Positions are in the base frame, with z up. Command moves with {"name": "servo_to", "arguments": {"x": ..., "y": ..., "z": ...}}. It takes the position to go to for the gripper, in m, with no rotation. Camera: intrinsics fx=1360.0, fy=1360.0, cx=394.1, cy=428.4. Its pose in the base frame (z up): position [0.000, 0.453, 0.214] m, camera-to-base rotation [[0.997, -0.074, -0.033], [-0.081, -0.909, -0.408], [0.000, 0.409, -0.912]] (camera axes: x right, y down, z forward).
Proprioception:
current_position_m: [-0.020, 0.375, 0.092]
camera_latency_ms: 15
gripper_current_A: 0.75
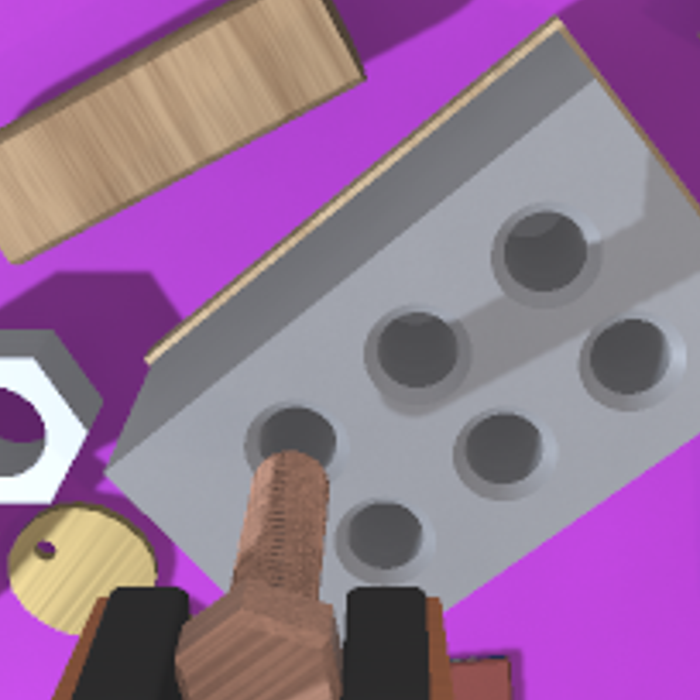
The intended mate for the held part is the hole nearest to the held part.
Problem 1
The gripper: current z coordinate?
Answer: 0.092
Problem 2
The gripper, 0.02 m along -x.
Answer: {"name": "servo_to", "arguments": {"x": -0.040, "y": 0.375, "z": 0.092}}
